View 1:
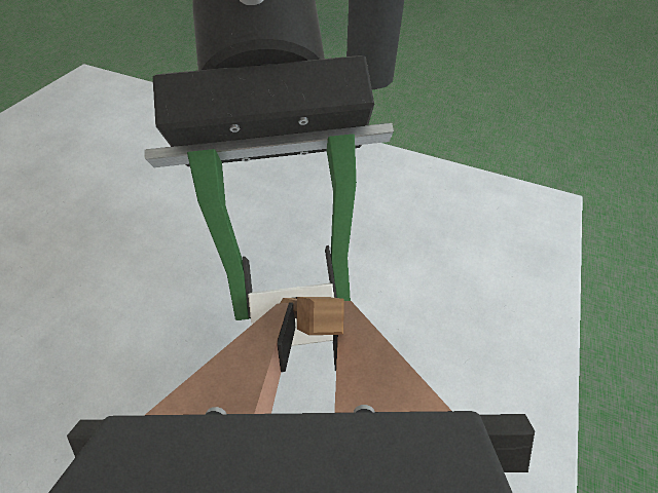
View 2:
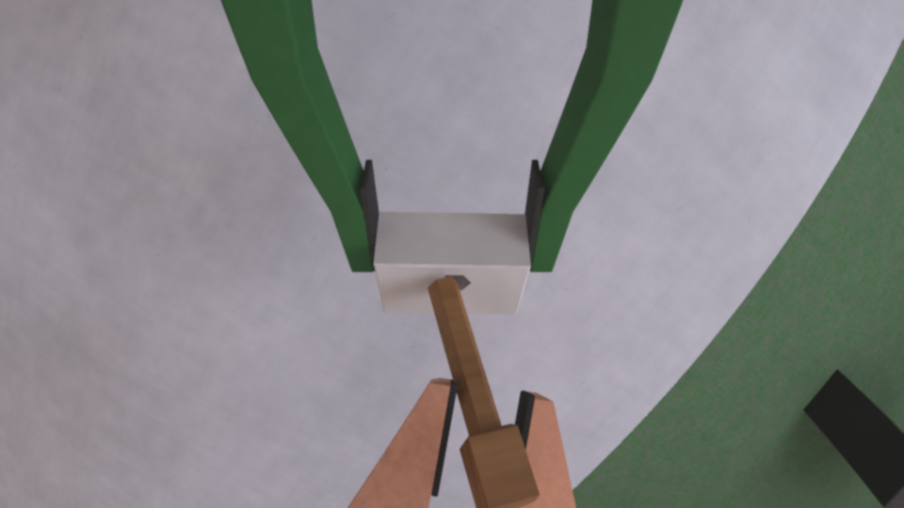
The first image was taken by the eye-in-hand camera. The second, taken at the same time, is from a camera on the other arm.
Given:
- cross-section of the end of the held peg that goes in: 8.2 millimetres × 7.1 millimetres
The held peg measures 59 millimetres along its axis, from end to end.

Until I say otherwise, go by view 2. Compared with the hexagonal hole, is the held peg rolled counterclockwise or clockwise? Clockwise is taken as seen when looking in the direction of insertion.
clockwise
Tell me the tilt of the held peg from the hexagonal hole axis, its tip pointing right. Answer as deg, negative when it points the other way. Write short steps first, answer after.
Tip at (442, 285)
50 mm back along its center line: (498, 473)
If it were straight, that would be at (440, 480)
The difference has a component of 58.5 px right
At about 4.55 px/mm, that's 58.5 / 4.55 = 12.9 mm
Its back end leans asin(12.9 / 50) = 15° that way, so its tip points left
So: -15
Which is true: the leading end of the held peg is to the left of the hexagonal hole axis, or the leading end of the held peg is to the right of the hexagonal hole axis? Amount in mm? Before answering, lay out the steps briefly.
Tip at (442, 285), hexagonal hole at (454, 282)
Gap along the axis ≈ 1.2 mm
Pushed straight in, it lands at (442, 281)
Its miss has a component of 11.9 px left
Scale that way ≈ 3.83 px/mm
Offset = 11.9 / 3.83 = 3.1 mm
So: 3.1 mm left
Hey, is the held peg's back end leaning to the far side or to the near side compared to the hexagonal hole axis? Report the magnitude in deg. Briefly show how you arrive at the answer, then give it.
If it were straight, the held peg would be seen about 60° from end-on
It's seen about 61° from end-on
Its back end leans 61 - 60 = 1° to the far side, so its tip points to the near side
So: 1 degree to the far side
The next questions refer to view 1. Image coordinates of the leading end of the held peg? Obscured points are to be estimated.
(287, 305)
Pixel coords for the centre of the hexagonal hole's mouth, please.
(294, 305)
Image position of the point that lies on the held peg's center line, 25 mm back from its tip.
(300, 309)
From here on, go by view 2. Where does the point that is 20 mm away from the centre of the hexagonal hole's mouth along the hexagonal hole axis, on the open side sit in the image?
(454, 353)
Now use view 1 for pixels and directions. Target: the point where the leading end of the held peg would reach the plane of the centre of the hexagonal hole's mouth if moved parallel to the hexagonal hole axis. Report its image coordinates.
(287, 305)
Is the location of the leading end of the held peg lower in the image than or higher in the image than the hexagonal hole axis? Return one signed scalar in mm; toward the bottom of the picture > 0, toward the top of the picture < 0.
-0.2
